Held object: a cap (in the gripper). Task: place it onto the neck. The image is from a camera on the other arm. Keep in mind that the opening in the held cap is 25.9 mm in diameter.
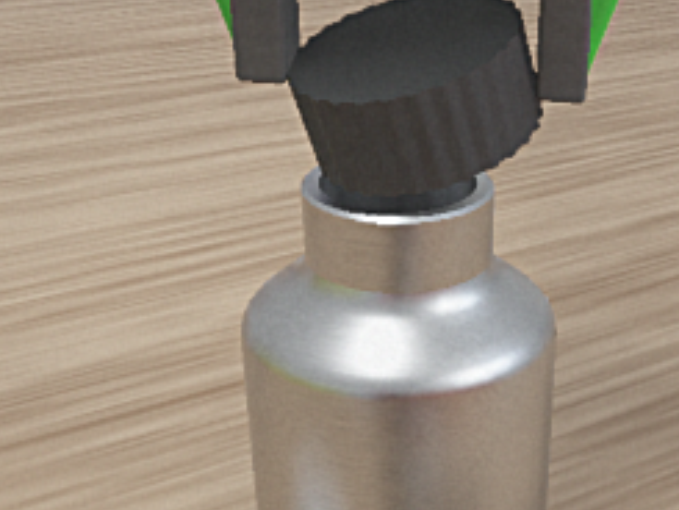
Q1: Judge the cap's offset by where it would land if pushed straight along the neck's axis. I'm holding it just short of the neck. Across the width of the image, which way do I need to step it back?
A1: To the left.
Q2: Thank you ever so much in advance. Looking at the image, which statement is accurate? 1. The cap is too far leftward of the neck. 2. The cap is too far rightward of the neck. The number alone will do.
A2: 2
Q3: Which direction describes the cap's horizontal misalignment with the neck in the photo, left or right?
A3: Right
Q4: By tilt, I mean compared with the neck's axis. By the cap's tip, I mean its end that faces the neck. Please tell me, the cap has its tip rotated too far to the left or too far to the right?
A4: Too far to the right.
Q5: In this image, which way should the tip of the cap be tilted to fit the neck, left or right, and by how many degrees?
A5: Left, 15 degrees
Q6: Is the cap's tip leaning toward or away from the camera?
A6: It's leaning away from the camera.
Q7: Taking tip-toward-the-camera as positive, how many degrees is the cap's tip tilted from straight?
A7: -9 degrees
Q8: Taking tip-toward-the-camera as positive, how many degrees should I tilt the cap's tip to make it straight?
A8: 9 degrees
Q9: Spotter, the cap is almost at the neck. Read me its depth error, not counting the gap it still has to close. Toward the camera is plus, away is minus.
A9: -2.7 mm
